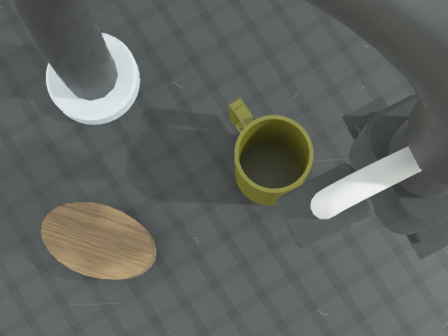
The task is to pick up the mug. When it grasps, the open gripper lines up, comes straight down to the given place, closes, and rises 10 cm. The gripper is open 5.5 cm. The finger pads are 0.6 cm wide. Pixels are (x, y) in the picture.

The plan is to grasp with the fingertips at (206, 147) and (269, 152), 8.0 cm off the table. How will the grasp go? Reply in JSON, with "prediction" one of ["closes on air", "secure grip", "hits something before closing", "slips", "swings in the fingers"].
{"prediction": "secure grip"}
